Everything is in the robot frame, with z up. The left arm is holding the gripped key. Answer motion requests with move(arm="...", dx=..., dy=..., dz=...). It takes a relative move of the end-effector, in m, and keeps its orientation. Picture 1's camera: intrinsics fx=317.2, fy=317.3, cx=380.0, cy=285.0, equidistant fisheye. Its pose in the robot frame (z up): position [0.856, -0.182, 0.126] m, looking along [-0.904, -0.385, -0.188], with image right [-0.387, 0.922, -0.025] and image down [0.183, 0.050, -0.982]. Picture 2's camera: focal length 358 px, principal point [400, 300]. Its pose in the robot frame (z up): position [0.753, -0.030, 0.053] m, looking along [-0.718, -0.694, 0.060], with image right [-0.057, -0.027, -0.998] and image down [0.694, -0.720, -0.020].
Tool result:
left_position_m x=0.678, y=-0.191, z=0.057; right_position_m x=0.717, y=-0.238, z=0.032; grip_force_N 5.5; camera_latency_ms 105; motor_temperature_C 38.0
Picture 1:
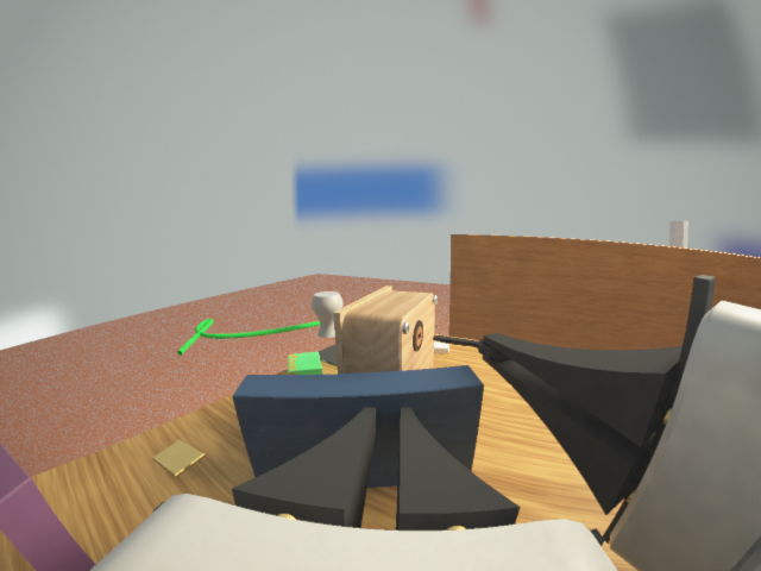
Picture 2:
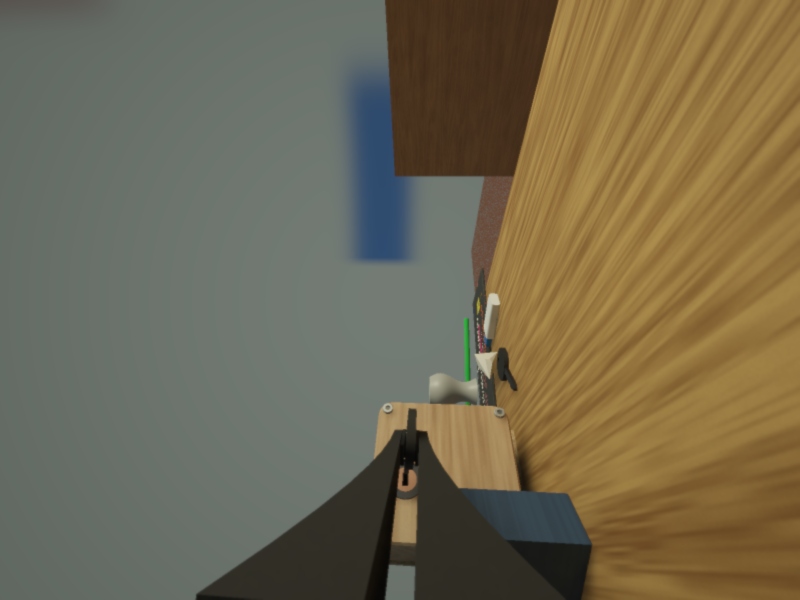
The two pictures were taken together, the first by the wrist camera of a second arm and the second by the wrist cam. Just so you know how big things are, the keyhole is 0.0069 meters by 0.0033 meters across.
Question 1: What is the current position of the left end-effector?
x=0.678, y=-0.191, z=0.057
